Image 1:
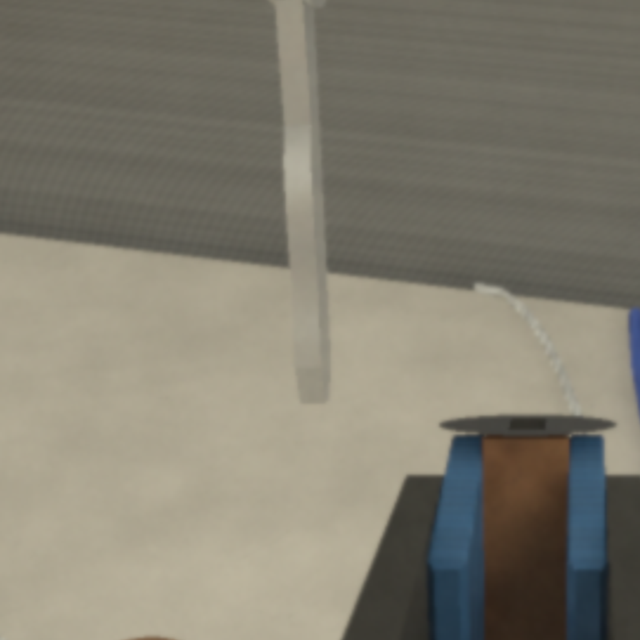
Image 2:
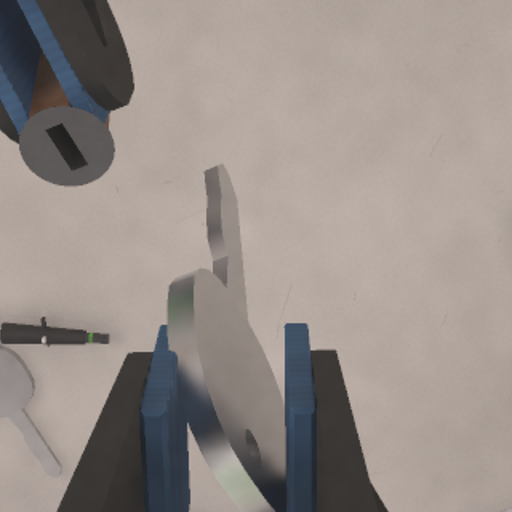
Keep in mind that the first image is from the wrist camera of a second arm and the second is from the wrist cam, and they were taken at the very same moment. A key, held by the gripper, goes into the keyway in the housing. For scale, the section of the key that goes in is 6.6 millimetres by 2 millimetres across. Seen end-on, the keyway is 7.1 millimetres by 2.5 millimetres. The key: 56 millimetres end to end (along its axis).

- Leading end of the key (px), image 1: (314, 402)
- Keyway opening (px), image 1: (527, 424)
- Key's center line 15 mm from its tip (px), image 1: (304, 206)
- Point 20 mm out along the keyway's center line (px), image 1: (526, 136)
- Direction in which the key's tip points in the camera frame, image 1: [0.03, 0.99, 0.15]
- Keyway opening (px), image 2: (67, 147)
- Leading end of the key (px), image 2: (219, 171)
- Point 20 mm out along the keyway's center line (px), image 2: (54, 241)
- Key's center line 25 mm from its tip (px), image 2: (228, 289)
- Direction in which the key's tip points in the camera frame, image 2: [-0.07, -0.68, 0.73]
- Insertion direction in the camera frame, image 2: [-0.05, -0.69, 0.72]
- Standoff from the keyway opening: 0.4 mm
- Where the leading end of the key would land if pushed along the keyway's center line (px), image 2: (219, 169)
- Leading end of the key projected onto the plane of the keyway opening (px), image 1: (314, 407)
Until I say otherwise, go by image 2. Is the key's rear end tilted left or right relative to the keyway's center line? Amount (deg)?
1° right
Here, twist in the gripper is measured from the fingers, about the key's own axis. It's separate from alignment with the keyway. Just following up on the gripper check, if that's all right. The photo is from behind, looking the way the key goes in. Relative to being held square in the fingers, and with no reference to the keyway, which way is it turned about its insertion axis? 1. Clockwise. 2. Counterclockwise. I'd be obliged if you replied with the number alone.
2
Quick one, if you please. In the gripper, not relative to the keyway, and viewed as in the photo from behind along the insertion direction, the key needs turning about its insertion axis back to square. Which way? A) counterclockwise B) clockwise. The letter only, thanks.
B
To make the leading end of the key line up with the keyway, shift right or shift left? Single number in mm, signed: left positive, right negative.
20.4
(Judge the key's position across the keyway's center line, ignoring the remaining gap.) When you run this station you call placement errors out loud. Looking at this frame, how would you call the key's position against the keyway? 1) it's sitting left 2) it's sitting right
2
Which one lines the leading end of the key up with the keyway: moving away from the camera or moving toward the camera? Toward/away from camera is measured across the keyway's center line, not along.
Toward
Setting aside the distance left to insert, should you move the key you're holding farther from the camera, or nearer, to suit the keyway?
Nearer
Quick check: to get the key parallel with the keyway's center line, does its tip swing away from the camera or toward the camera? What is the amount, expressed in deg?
1° toward
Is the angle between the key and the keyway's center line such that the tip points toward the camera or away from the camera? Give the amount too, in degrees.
1° away
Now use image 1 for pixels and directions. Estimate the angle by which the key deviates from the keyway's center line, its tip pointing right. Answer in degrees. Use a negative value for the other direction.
2
